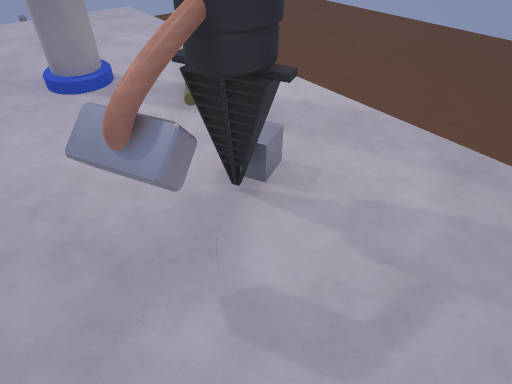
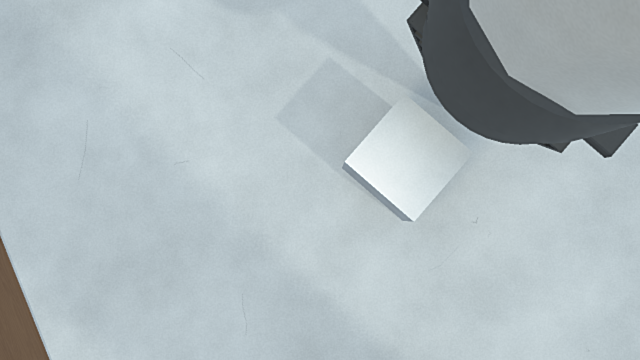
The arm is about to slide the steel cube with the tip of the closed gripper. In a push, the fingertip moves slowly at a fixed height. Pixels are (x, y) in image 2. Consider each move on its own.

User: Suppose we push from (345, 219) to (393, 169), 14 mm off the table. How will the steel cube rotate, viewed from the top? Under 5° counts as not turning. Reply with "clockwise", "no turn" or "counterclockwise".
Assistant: no turn

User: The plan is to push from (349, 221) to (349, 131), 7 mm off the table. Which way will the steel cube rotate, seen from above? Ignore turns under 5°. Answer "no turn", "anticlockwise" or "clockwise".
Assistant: clockwise

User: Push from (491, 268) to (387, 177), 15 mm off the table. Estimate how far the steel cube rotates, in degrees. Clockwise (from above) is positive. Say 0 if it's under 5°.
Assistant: 27

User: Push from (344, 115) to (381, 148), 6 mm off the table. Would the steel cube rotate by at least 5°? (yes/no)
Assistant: no

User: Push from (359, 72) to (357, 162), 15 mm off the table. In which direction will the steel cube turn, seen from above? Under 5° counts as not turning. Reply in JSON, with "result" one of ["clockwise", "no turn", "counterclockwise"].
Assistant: {"result": "counterclockwise"}
